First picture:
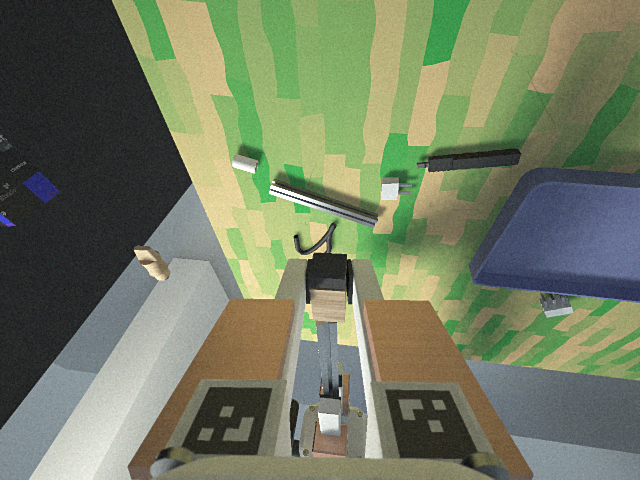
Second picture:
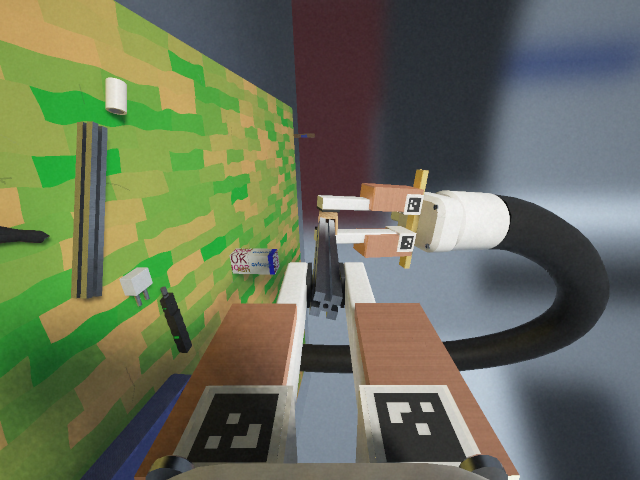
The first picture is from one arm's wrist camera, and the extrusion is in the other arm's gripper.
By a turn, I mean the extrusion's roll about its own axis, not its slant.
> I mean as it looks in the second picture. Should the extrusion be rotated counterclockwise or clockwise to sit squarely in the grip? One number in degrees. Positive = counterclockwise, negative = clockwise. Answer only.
15
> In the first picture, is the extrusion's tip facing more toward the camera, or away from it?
Toward
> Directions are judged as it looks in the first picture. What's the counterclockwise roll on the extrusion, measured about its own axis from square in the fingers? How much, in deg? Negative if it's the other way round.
15
